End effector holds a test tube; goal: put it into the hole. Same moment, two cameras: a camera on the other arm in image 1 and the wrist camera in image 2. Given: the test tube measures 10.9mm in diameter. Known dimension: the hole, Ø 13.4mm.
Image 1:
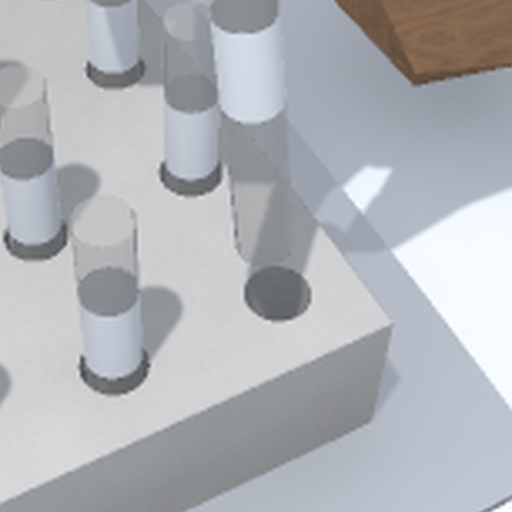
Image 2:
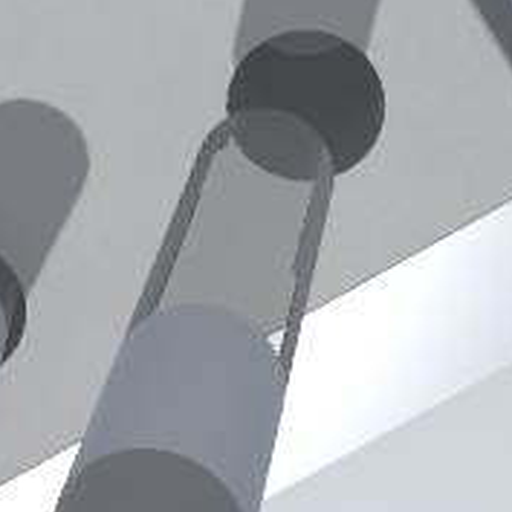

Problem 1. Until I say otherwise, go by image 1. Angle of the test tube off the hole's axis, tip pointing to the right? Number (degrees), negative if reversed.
+6

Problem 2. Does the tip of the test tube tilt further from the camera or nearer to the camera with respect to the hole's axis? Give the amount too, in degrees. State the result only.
0°
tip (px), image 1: (265, 246)
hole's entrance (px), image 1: (277, 293)
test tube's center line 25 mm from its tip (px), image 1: (257, 155)
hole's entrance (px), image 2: (305, 106)
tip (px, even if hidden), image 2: (266, 169)
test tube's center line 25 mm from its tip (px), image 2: (225, 297)
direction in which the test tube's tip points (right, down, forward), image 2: [0.10, -0.20, 0.97]
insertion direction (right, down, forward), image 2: [0.00, -0.21, 0.98]
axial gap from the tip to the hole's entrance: 14.6 mm
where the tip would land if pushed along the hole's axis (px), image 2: (268, 108)
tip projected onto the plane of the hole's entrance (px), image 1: (261, 293)
